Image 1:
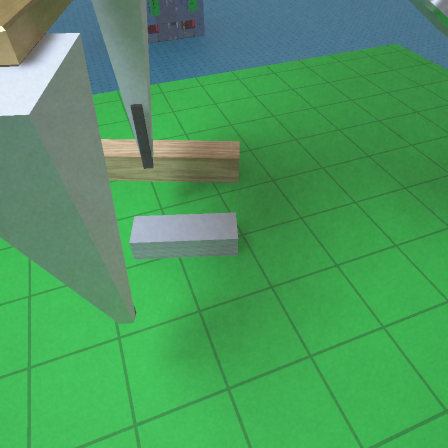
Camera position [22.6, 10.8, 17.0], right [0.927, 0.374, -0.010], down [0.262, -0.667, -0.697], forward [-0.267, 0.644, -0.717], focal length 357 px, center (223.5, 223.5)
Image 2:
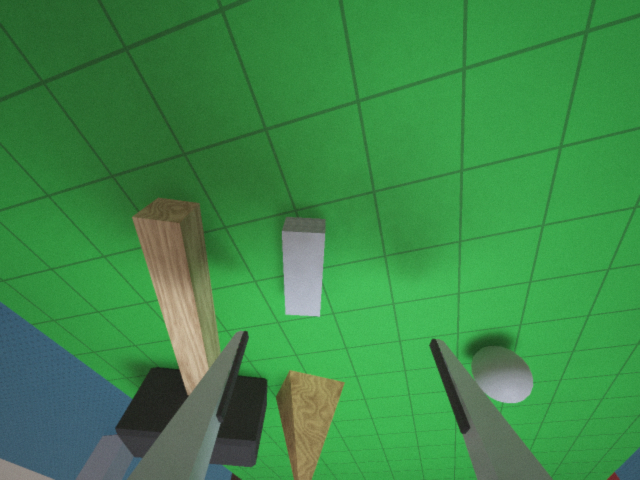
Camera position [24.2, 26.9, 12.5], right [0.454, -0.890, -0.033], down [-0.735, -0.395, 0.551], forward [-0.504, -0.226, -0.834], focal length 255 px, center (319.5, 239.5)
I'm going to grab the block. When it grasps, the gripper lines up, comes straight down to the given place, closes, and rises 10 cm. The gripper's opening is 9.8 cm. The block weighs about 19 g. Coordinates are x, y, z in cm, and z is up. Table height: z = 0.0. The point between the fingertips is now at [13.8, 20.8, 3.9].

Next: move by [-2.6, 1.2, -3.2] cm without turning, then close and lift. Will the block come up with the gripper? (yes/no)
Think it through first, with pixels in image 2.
Open fingertips: [232, 309] and [375, 315]
Their height above the table: 0.7 cm
Way in: clear.
Between the pads: nothing. They close 0.3 cm to the side of it.
Answer: no

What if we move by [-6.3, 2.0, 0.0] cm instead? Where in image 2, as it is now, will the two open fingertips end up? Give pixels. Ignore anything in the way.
[188, 377] and [339, 384]

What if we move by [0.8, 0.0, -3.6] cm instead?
[267, 279] and [420, 285]

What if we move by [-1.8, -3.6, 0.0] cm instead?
[294, 368] and [456, 375]

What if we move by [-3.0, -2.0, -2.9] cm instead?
[273, 330] and [411, 336]
